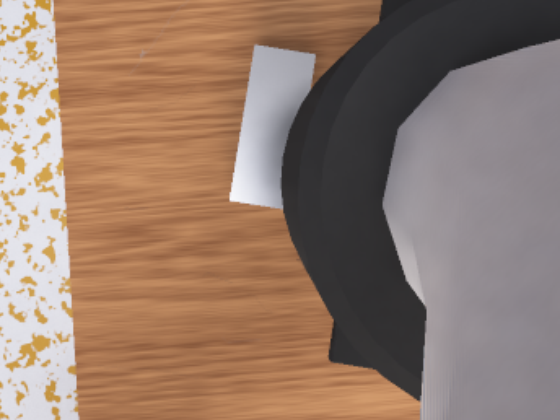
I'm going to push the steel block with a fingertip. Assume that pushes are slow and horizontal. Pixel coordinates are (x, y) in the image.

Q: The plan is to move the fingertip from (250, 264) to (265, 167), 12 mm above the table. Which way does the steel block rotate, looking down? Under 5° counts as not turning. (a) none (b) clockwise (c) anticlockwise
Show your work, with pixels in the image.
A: In the image, it goes mostly up.
The center of mass is at (271, 128).
The push's line passes through the center of mass.
Pushing up, through the center of mass, slides it with almost no turn.
Answer: a
